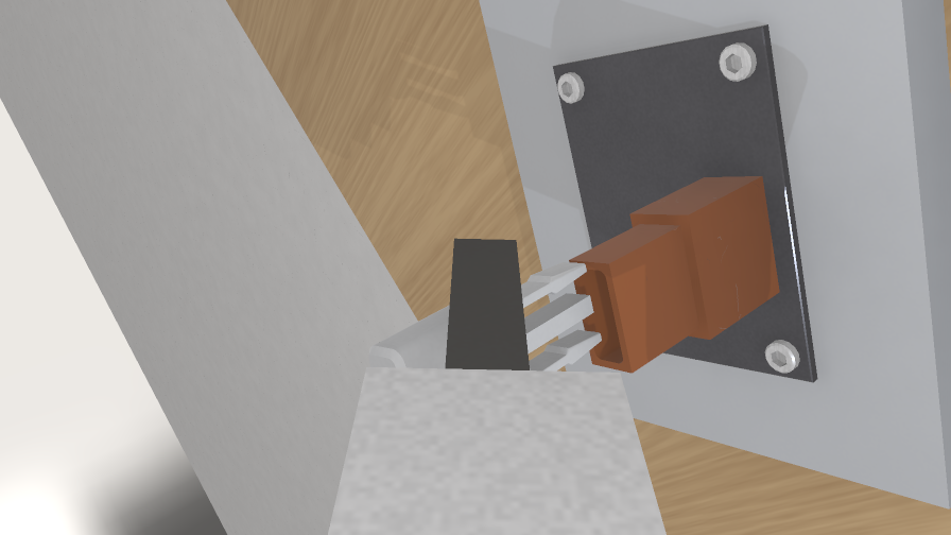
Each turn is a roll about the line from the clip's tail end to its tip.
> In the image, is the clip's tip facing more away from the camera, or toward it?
Away
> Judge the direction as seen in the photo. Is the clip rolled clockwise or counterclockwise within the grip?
Counterclockwise
